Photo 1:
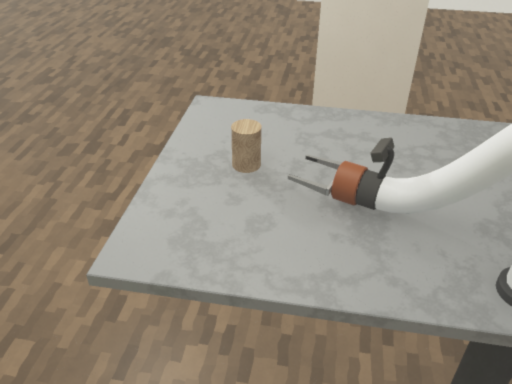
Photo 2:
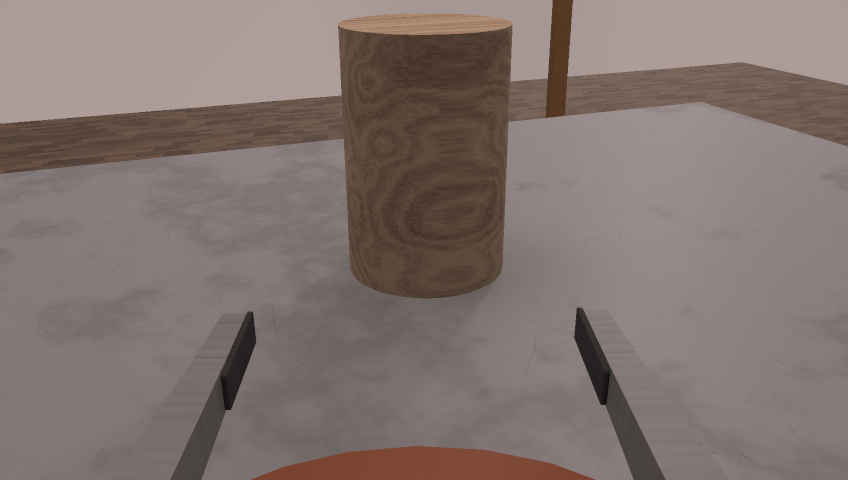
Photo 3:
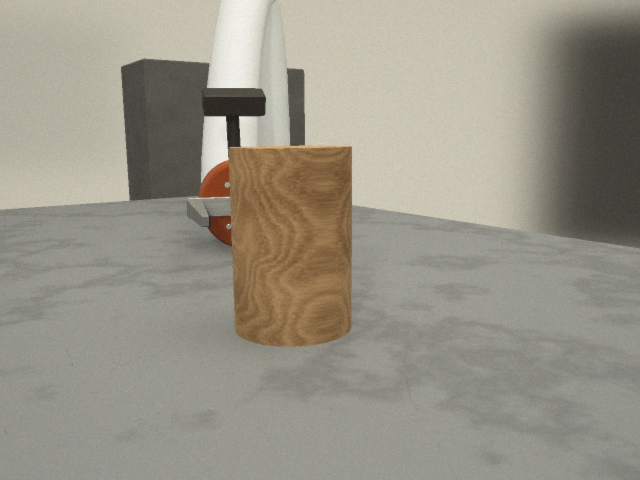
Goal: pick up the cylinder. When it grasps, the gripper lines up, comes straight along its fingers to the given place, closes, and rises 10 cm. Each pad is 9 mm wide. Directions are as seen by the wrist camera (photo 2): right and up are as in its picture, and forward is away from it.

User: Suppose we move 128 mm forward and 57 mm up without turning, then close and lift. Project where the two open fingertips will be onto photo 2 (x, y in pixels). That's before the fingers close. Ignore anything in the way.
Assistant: [325, 154] and [512, 152]

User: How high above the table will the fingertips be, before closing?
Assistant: 45 mm

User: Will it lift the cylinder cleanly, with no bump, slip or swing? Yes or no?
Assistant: Yes
